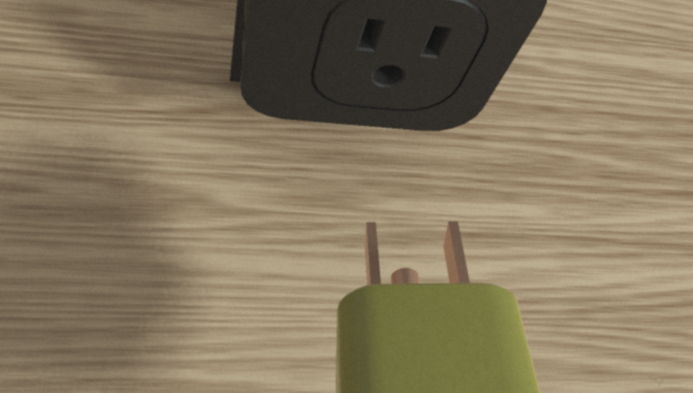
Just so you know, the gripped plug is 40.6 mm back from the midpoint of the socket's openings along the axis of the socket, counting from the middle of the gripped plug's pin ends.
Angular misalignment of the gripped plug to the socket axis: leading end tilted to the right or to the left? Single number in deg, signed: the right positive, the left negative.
-1
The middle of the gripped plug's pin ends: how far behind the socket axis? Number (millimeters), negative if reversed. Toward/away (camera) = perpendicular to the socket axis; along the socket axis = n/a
1
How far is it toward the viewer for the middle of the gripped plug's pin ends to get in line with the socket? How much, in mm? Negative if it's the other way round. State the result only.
1
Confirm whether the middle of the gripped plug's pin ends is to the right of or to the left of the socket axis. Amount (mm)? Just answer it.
2 mm left
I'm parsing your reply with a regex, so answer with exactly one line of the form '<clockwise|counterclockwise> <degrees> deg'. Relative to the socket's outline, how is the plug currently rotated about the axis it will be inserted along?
counterclockwise 10 deg
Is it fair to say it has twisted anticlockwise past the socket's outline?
Yes
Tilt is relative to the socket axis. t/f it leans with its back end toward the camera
true
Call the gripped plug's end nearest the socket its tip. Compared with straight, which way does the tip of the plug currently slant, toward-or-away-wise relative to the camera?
Away from the camera
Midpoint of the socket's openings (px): [396, 57]
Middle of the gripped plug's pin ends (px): [407, 252]
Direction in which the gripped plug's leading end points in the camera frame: [-0.01, -0.71, 0.71]
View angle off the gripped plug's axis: 53°
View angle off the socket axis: 49°
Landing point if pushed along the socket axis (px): [388, 62]
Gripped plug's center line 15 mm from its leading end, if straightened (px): [416, 343]
